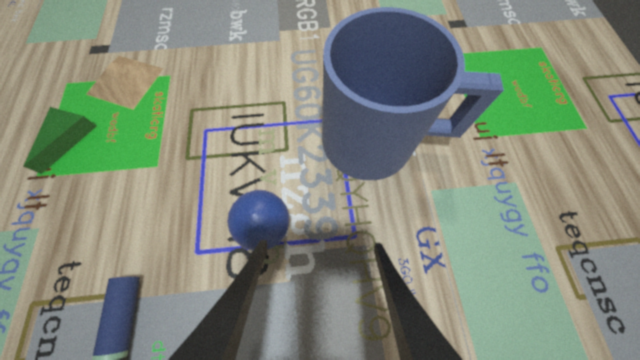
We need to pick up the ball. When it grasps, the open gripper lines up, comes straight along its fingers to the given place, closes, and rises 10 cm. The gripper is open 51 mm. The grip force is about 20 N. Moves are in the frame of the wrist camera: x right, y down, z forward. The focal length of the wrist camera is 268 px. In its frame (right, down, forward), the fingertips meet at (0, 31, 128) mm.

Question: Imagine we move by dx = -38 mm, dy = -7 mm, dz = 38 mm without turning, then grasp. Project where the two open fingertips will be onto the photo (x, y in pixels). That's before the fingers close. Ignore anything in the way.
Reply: (218, 217) and (300, 219)

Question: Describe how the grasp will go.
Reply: It's held firmly, and lifts cleanly.
